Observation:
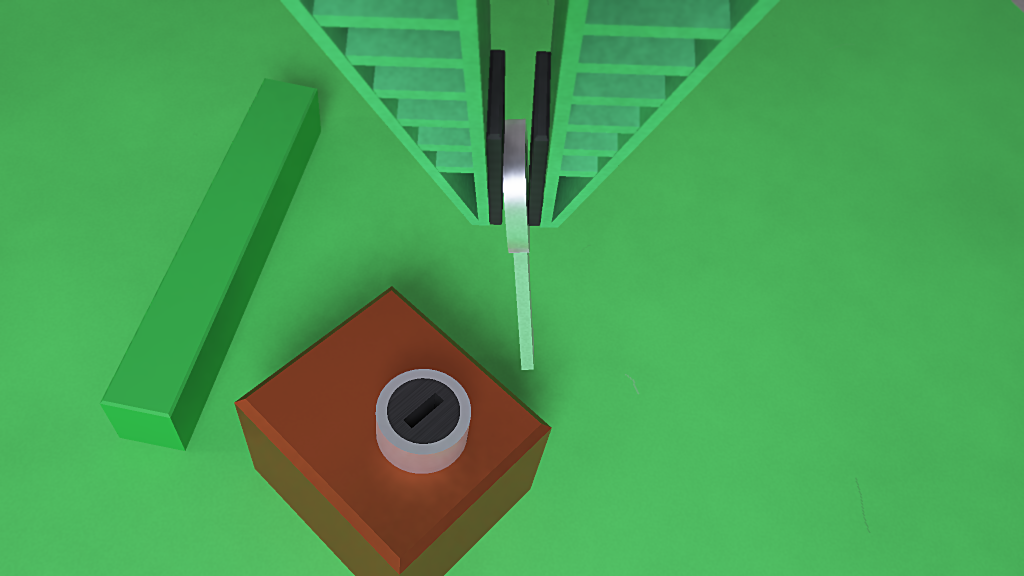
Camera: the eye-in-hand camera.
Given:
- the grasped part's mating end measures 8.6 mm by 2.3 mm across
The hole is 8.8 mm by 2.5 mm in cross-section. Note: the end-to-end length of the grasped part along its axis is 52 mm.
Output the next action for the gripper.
Tilt the grasped part's top 11 deg to the right and 11 deg toward the viewer, pivoting on its tip. Turn it 41 deg clockwise, as seen from its top. Shift the grasped part 18.8 mm to the left and 8.2 mm toward the viewer. Then slide it straight in.

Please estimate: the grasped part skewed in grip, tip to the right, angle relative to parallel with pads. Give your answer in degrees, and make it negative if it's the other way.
4
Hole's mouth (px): (423, 410)
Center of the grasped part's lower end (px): (528, 363)
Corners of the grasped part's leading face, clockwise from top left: (522, 358), (534, 358), (534, 368), (522, 368)
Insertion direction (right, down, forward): [-0.12, 0.57, 0.81]
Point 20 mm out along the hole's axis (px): (427, 359)
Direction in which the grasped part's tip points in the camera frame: [0.05, 0.73, 0.68]
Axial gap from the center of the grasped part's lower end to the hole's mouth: 10.9 mm
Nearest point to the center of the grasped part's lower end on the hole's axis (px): (425, 383)
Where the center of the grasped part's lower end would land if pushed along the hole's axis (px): (521, 390)
